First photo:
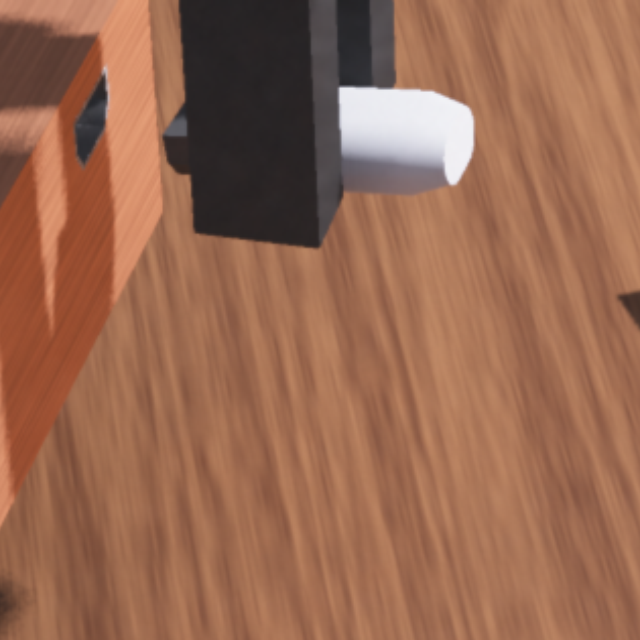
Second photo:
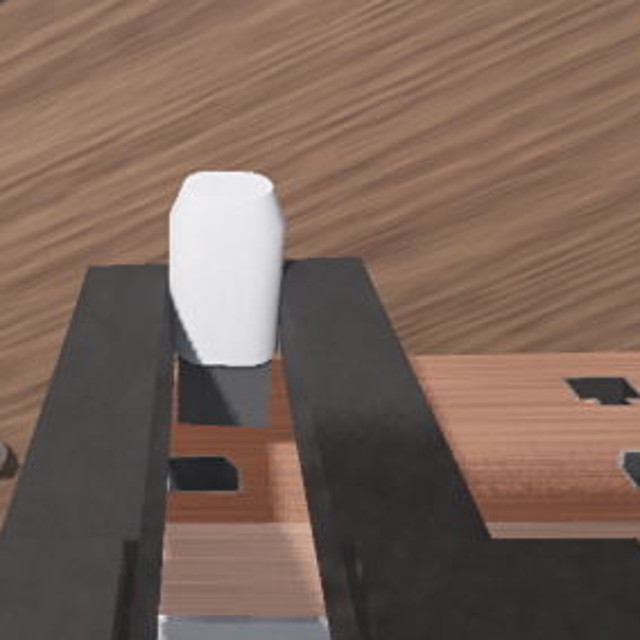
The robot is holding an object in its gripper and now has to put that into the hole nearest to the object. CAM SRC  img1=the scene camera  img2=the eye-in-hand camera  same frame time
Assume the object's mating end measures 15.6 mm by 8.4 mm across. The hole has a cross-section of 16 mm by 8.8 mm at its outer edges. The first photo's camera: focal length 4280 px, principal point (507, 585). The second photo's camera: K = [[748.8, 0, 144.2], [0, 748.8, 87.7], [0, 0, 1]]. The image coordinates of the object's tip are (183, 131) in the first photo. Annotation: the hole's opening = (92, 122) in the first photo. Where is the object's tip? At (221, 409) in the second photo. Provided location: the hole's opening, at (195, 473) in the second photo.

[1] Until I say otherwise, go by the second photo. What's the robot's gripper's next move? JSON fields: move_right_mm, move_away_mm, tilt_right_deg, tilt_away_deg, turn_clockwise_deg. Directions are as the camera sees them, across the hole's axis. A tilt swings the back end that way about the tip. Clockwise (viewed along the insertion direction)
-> {"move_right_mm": -5.6, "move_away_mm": 4.4, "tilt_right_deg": -4, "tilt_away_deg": 7, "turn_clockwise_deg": 0}
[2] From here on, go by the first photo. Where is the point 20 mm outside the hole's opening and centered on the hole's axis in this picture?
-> (215, 136)
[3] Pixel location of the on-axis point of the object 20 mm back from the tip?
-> (305, 137)
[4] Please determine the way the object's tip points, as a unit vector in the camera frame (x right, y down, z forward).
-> [-0.95, -0.08, 0.31]
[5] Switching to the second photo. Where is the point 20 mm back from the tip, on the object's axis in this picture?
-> (224, 315)
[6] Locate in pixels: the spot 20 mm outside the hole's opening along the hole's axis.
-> (189, 379)
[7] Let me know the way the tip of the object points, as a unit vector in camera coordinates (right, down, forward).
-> [0.01, 0.94, 0.34]
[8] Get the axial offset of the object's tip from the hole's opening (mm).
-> 16.8
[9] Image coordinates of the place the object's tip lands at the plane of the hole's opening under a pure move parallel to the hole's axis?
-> (226, 489)
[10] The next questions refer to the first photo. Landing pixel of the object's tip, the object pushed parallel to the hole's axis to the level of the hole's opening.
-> (79, 119)
